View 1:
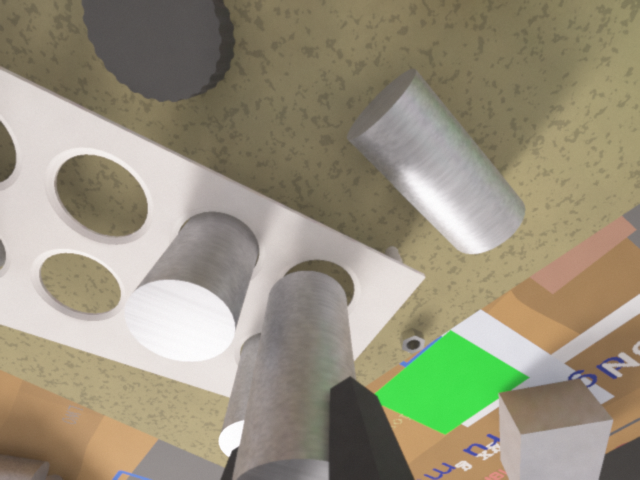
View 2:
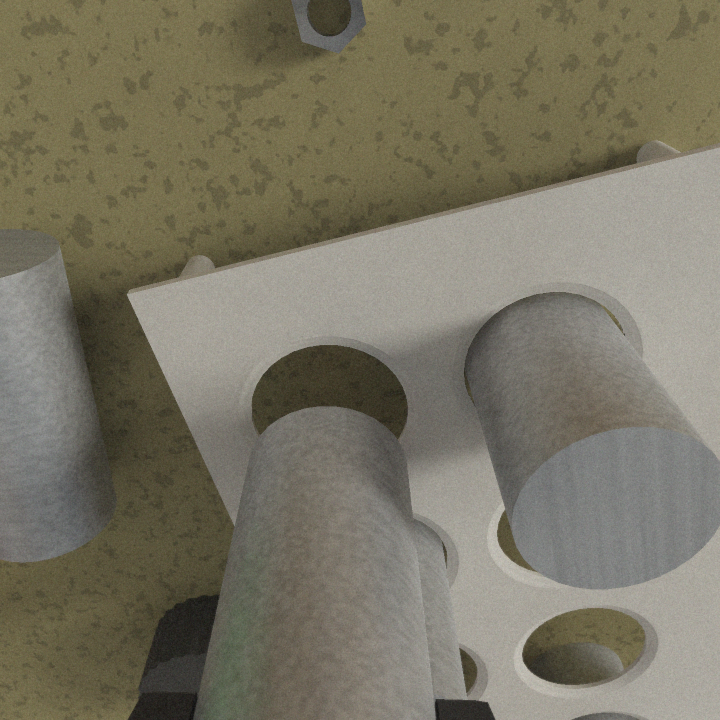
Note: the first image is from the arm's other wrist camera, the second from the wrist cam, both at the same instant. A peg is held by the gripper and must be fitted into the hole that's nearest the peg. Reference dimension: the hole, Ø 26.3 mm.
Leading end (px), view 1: (307, 303)
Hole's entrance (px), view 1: (317, 293)
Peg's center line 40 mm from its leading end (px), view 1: (302, 424)
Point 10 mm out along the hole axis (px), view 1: (317, 312)
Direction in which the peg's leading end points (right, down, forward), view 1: [-0.01, -0.50, 0.87]
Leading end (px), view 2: (328, 472)
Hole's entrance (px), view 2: (329, 417)
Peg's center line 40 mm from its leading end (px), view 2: (316, 713)
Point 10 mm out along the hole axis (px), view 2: (327, 454)
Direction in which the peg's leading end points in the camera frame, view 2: [-0.01, -0.49, 0.87]
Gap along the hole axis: 9 mm
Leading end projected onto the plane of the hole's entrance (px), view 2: (329, 438)
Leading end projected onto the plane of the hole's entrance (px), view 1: (307, 286)
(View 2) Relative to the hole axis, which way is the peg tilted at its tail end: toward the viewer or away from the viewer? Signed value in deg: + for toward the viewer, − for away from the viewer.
0
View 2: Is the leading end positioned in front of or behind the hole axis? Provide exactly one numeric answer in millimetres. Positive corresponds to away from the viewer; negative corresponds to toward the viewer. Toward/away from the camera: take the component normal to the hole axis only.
4
